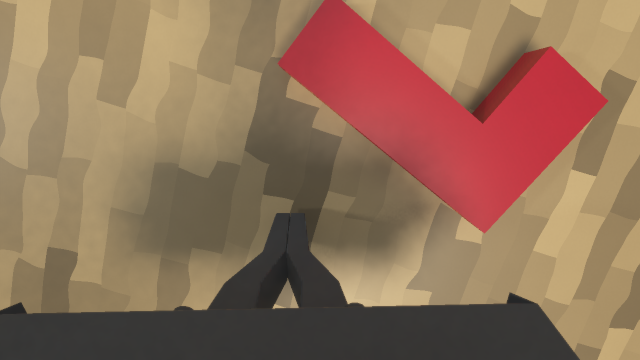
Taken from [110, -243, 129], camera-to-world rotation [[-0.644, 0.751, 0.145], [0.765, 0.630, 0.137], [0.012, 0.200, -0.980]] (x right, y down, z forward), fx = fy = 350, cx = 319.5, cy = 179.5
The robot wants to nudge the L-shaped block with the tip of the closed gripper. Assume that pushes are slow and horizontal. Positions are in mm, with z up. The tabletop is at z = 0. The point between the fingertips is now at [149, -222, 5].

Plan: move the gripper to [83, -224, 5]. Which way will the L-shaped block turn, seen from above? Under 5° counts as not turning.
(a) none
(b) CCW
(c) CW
c

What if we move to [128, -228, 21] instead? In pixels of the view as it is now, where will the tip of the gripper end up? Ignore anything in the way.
[315, 183]

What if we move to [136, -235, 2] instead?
[287, 176]
